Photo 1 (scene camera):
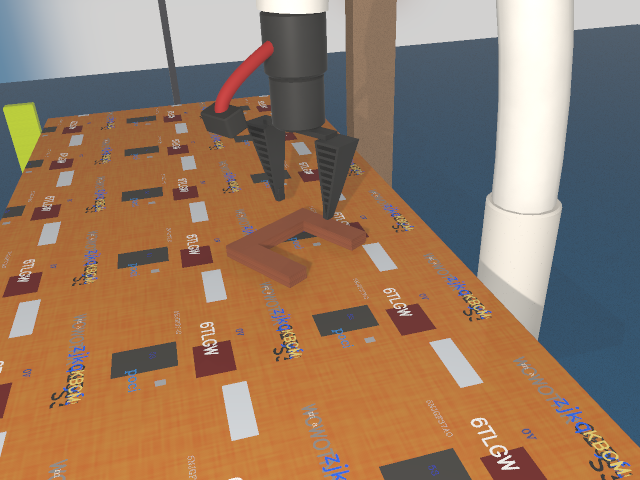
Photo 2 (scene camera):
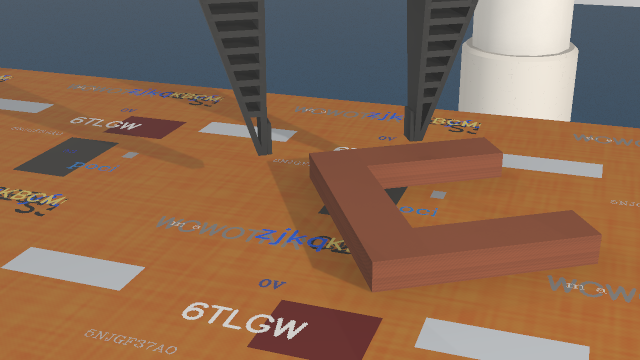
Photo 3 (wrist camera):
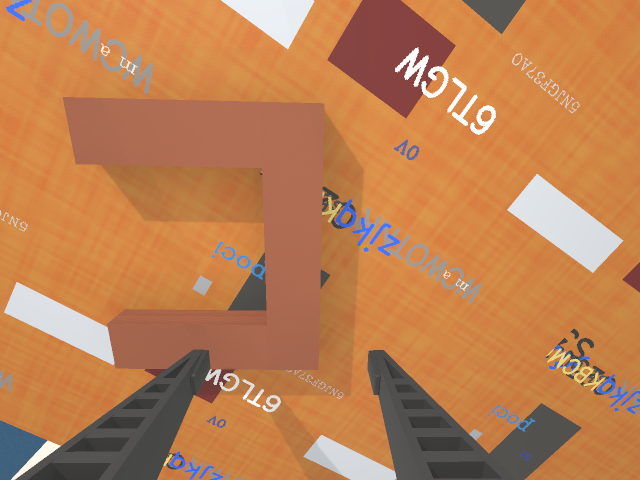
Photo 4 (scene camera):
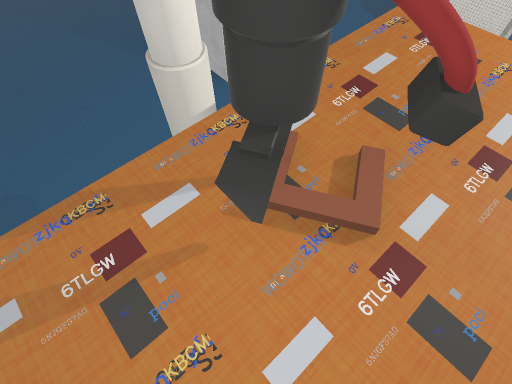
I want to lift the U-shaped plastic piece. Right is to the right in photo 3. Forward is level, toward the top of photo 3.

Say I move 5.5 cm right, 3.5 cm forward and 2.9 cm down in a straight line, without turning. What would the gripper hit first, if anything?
The U-shaped plastic piece
